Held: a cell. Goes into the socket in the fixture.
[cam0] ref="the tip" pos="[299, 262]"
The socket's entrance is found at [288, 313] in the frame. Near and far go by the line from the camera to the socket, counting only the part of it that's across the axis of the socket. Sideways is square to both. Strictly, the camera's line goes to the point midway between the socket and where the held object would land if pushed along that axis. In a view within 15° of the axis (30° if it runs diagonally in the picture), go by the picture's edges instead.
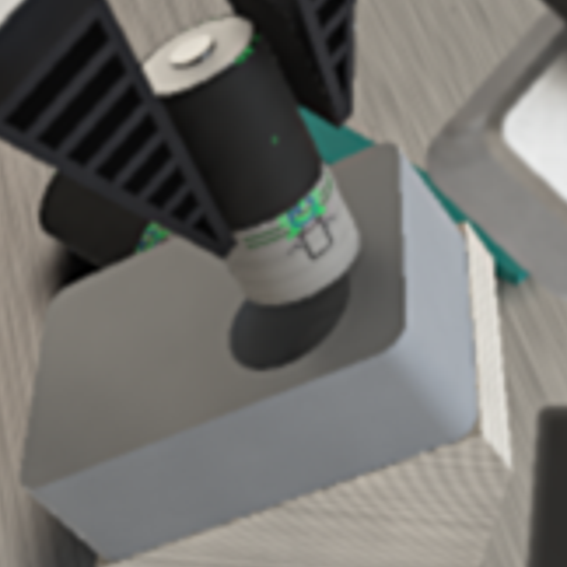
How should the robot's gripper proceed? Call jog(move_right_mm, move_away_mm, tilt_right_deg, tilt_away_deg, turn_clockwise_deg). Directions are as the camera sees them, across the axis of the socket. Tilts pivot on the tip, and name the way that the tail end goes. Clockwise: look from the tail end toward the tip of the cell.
jog(-8.2, -2.4, -11, -4, 0)
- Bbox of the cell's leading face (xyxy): [239, 221, 360, 305]
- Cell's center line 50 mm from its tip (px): [193, 55]
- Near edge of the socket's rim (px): [316, 347]
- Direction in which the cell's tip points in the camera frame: [0.44, 0.72, 0.54]
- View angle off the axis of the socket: 53 deg
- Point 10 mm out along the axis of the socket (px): [261, 282]
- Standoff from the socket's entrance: 0.6 cm
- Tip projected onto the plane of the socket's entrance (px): [314, 281]
